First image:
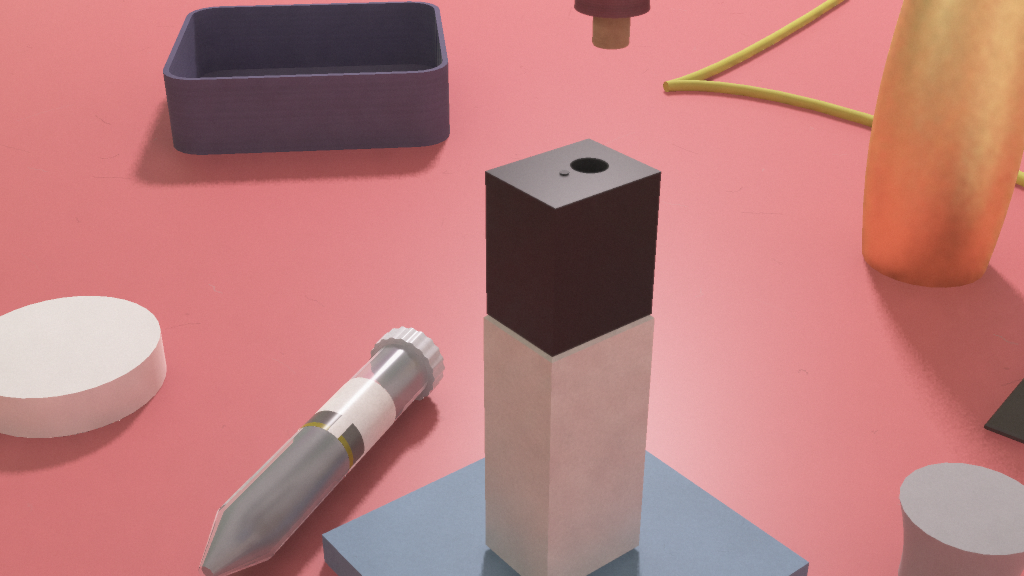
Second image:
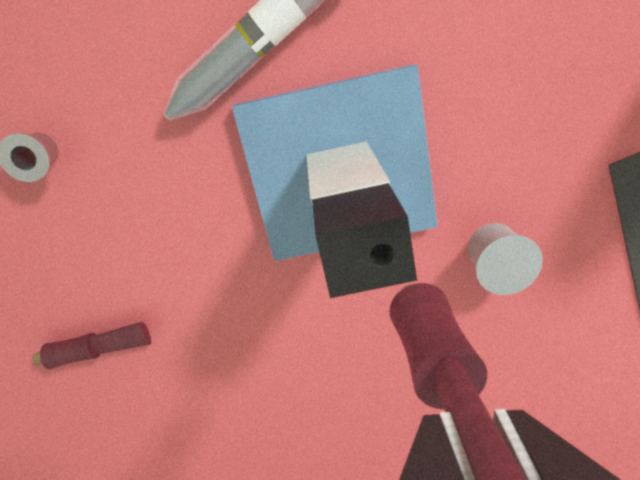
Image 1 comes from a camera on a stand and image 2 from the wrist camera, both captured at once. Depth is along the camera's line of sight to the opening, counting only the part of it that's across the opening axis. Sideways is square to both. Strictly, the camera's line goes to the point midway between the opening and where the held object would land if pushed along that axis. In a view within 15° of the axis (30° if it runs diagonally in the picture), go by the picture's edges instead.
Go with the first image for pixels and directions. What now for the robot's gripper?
Move the grasped piece 3.3 mm to the left and 2.3 mm nearer to the camera. Then guide it straight in.

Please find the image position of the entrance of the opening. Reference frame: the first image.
(589, 165)

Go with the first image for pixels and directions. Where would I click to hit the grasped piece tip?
(610, 44)

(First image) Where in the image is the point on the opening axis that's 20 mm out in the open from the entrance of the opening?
(592, 72)

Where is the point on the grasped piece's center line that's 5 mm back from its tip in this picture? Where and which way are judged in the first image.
(611, 19)

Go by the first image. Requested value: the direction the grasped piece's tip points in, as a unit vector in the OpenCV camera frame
[0.00, 0.88, 0.48]

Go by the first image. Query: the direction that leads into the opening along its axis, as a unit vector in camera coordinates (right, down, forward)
[0.00, 0.87, 0.49]

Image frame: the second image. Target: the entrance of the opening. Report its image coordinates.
(382, 255)

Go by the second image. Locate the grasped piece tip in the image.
(412, 295)

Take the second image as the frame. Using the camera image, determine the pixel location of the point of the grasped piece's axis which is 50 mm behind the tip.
(476, 437)

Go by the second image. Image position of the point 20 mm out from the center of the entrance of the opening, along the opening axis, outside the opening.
(393, 286)

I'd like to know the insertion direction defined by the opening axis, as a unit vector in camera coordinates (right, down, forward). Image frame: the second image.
[-0.04, -0.40, 0.92]

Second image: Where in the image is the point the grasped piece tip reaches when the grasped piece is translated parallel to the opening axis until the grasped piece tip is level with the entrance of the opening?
(395, 254)

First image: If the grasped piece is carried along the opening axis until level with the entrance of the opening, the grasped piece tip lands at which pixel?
(605, 161)
